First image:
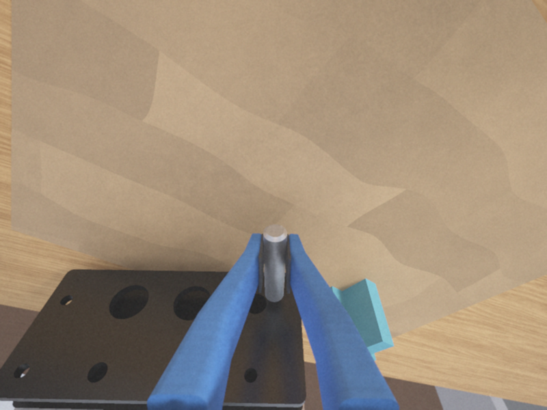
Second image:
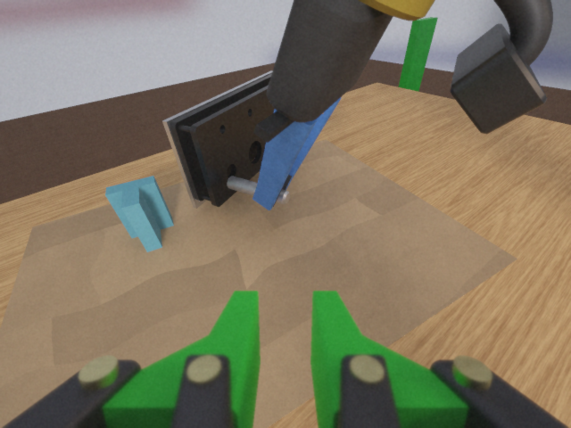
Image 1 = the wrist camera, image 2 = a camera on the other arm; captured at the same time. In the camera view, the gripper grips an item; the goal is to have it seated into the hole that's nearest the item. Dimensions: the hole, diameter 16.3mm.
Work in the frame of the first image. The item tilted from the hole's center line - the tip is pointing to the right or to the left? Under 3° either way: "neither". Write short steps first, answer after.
Tip at [274, 294]
50 mm back along its center line: [274, 251]
If it were straight, that would be at [274, 251]
The difference has a component of 0.0 px to the right
At about 1.63 px/mm, that's 0.0 / 1.63 = 0.0 mm
Its back end leans asin(0.0 / 50) = 0° that way
Final answer: neither
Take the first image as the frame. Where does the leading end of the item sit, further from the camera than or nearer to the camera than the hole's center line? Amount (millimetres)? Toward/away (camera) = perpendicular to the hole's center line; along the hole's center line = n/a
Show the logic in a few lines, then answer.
The first image: tip at [274, 294], hole at [255, 303]
The second image: tip at [229, 182], hole at [231, 171]
Let g be the gap along the axis, d the offset away from the first image's camera, and s the offset to the right in the first image
s ≈ 14.0 mm
In the first image it looks 4.8 mm out along the axis: 0.48 g + 0.88 d - 0.06 s = 4.8
In the second image it looks 0.7 mm out along the axis: 0.8 g + 0.4 d - 0.44 s = 0.7
Solving: g = 7.4 mm, d = 2.4 mm
Final answer: 2.4 mm further
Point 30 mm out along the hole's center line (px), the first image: [253, 281]
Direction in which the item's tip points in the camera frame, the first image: [0.00, 0.74, 0.68]
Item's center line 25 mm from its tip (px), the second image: [249, 187]
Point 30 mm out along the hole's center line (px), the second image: [254, 177]
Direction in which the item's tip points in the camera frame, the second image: [-0.88, -0.27, 0.39]
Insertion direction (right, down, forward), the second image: [-0.88, -0.27, 0.39]
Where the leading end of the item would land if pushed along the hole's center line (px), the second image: [224, 180]
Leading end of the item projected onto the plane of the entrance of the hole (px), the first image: [274, 299]
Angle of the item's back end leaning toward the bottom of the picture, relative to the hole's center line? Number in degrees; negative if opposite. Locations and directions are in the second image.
0
